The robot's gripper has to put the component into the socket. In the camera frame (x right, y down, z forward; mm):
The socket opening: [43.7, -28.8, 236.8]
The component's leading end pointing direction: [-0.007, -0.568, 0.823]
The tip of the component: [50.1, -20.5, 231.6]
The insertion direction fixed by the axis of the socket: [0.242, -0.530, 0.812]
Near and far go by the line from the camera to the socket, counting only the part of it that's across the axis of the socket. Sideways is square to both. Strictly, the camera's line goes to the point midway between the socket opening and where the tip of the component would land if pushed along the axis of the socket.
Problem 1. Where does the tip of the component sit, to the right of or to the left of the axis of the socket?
Right
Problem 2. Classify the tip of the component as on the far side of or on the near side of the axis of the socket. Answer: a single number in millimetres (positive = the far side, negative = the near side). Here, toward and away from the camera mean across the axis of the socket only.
3.7
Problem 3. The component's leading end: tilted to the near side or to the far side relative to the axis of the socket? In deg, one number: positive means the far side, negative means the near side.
-1
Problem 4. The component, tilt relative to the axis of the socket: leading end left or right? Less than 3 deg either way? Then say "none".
Left
